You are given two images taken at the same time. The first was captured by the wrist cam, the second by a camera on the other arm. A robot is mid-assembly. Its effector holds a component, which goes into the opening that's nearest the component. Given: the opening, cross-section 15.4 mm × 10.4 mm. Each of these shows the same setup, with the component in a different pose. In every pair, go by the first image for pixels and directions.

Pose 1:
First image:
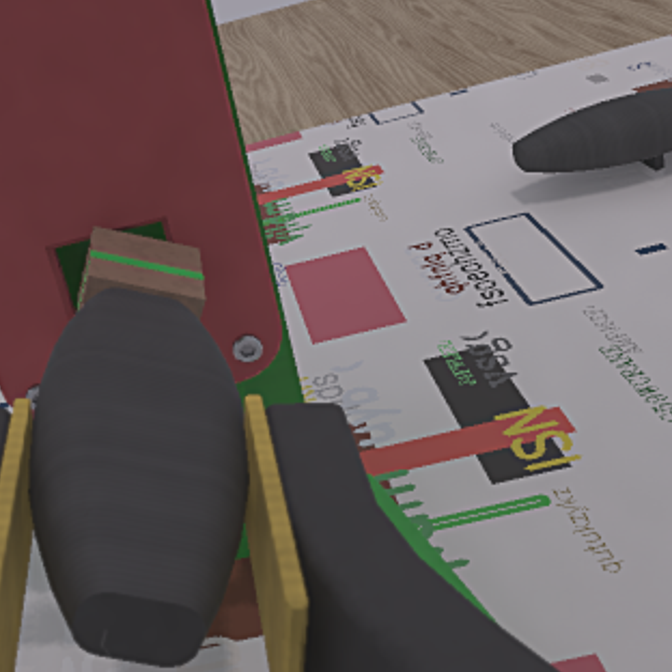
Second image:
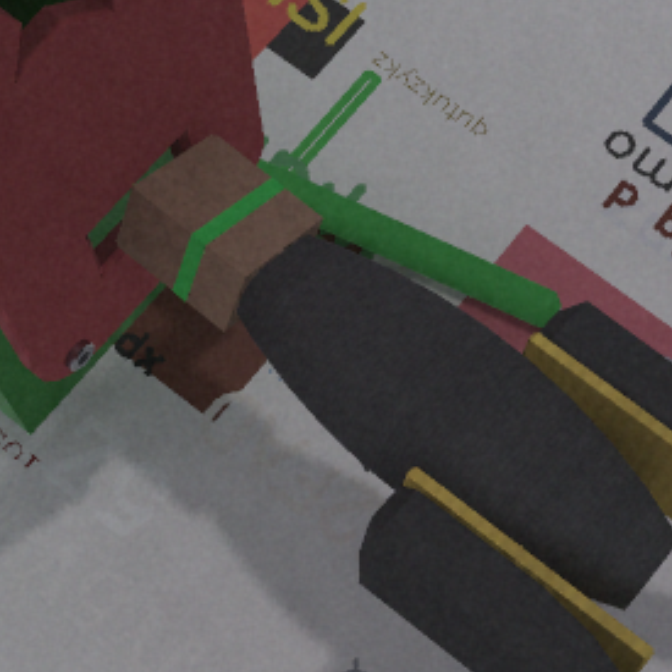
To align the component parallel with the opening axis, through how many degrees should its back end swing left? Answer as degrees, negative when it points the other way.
0
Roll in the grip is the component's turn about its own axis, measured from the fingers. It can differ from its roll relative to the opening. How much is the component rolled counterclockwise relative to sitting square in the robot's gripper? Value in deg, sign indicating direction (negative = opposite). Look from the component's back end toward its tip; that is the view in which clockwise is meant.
-14
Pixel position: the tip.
[138, 267]
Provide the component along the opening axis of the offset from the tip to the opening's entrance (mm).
0.3 mm

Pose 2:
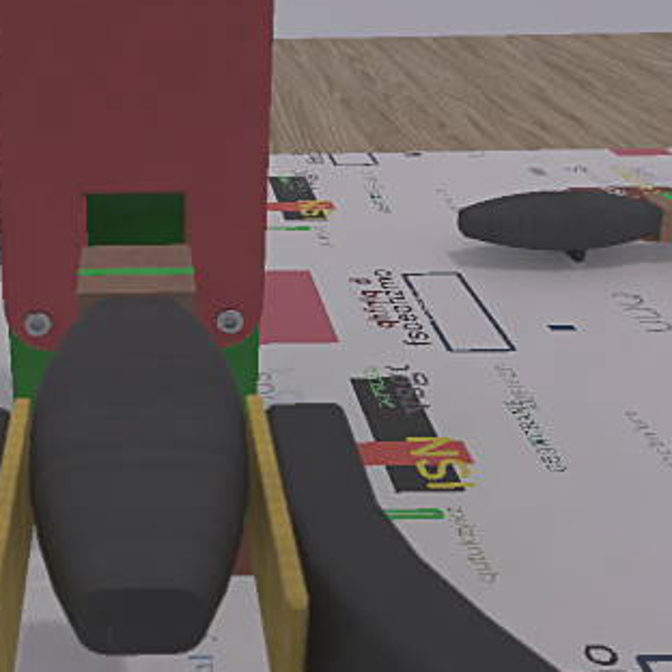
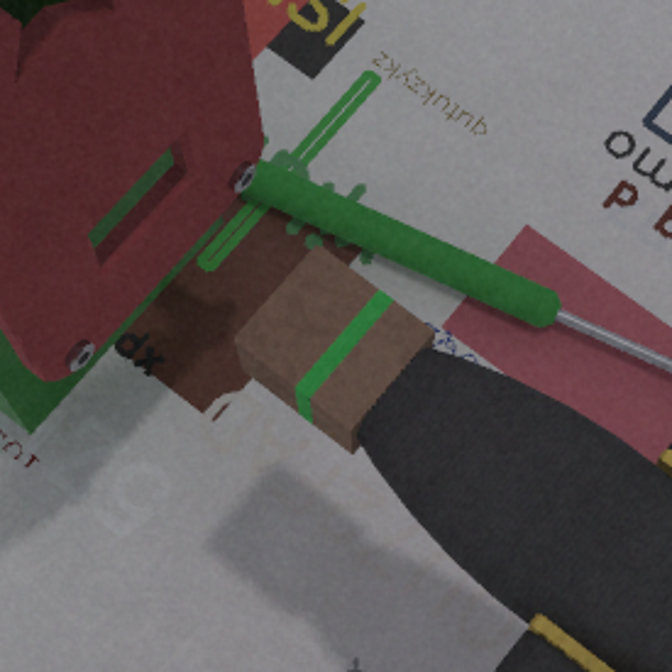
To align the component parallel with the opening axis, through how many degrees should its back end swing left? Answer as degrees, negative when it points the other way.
0
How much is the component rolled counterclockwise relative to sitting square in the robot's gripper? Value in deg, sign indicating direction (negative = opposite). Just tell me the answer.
0
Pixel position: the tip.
[136, 276]
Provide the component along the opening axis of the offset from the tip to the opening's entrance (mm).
20.0 mm

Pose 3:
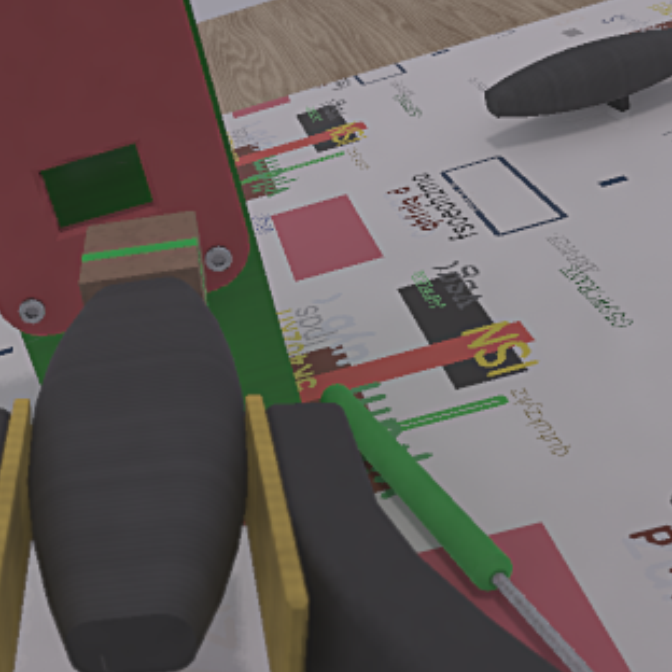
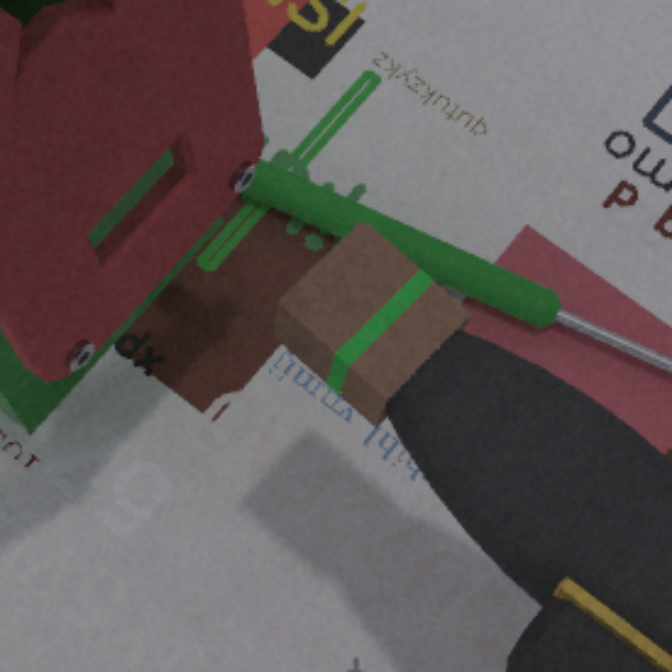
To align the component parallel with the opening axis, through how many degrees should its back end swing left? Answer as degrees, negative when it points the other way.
-2
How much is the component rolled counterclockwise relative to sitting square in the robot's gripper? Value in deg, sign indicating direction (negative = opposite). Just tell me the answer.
9
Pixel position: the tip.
[146, 248]
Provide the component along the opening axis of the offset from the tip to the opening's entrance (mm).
20.0 mm

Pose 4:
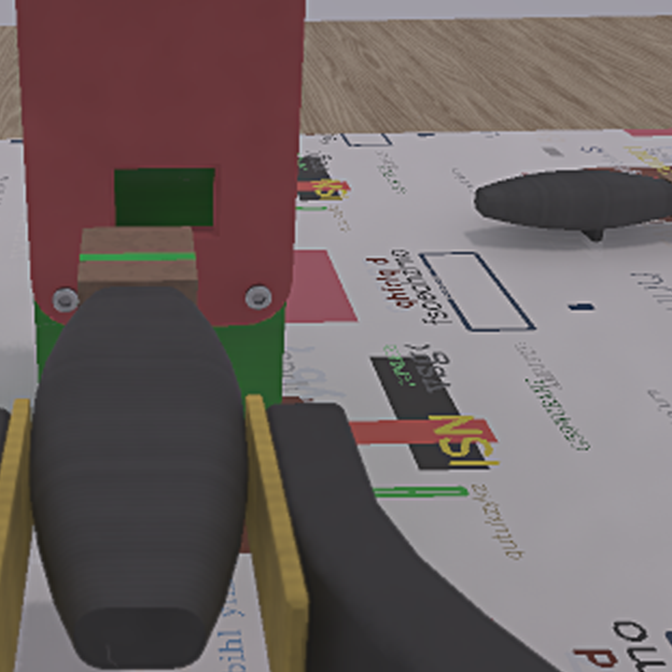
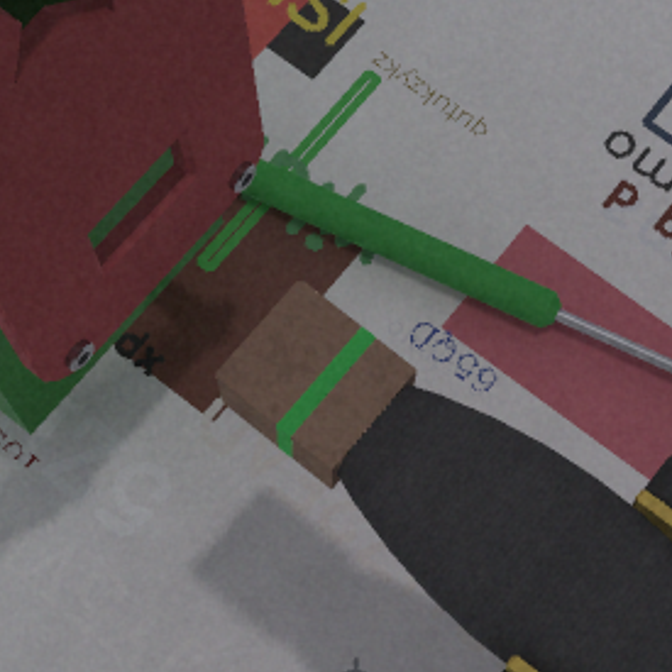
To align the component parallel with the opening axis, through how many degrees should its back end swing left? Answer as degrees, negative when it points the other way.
0
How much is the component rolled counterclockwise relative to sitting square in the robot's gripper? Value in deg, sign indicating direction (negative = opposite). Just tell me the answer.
0
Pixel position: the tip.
[137, 257]
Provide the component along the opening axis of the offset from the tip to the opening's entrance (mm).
20.7 mm

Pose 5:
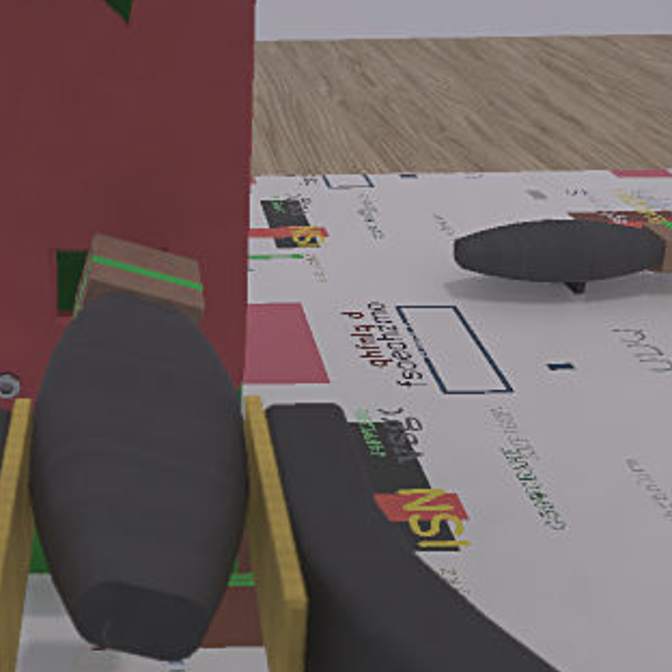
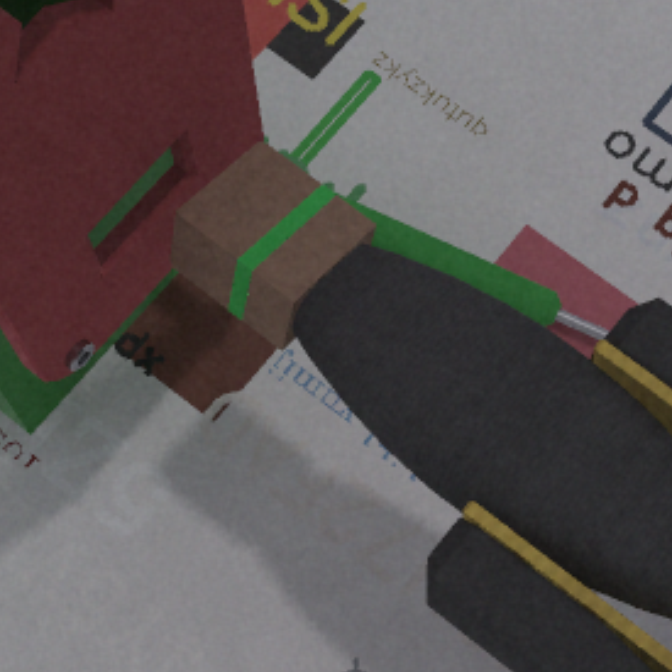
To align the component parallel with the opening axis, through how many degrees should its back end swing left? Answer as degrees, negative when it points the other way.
0
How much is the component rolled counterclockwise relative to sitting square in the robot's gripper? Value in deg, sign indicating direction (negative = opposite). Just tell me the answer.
-17
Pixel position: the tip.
[136, 276]
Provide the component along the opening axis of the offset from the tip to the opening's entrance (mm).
7.7 mm

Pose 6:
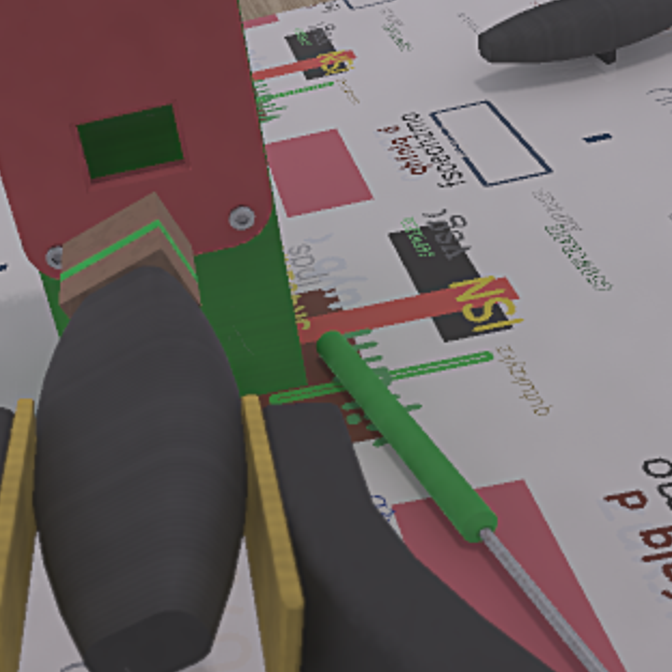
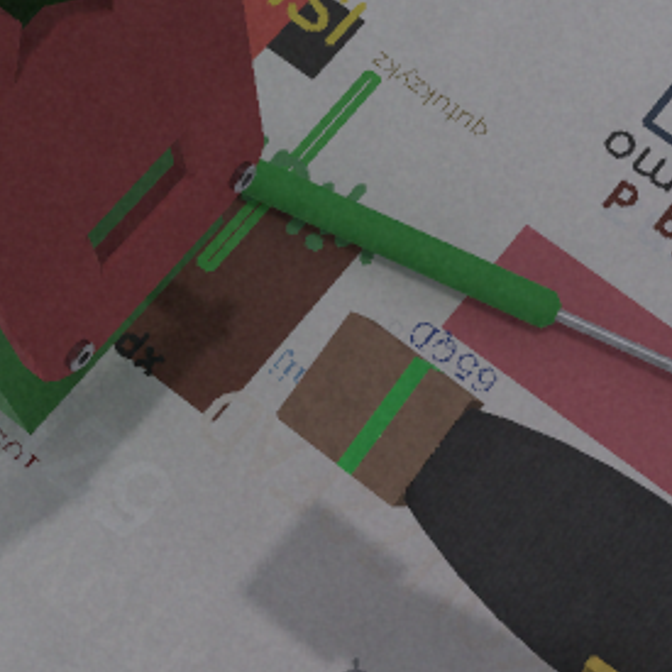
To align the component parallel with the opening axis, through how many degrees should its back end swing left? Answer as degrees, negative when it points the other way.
0
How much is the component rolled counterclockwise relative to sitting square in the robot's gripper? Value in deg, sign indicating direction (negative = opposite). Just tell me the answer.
31
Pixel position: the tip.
[127, 242]
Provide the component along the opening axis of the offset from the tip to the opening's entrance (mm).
28.0 mm
